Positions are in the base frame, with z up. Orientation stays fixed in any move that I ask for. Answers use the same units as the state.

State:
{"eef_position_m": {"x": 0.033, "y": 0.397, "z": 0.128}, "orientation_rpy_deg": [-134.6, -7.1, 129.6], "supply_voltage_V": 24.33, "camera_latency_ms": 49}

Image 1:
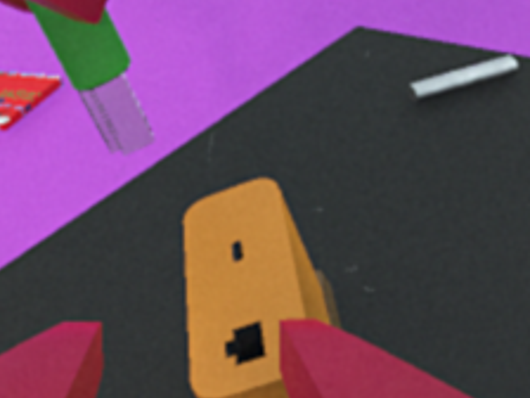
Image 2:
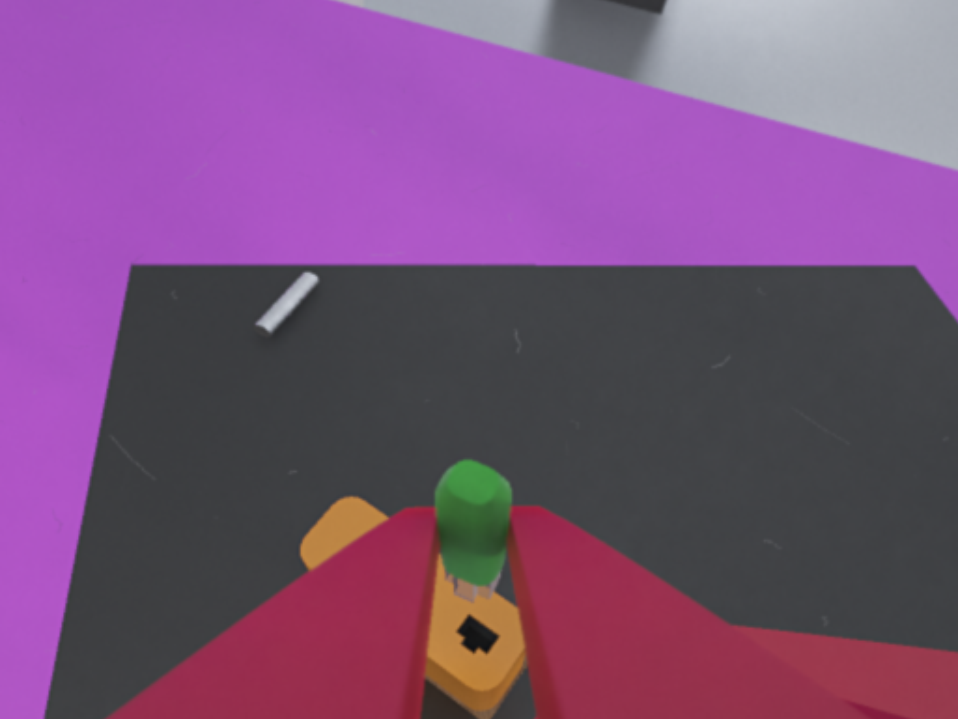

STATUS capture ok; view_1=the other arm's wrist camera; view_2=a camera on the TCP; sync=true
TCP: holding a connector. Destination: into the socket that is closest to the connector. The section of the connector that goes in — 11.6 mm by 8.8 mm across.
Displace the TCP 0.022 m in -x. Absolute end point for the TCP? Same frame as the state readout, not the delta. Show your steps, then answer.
Now at {"x": 0.033, "y": 0.397, "z": 0.128}
Move by {"x": -0.022, "y": 0.000, "z": 0.000}
x: 0.033 - 0.022 = 0.011
y: 0.397 + 0.000 = 0.397
z: 0.128 + 0.000 = 0.128
So: {"x": 0.011, "y": 0.397, "z": 0.128}

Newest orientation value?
[-134.6, -7.1, 129.6]
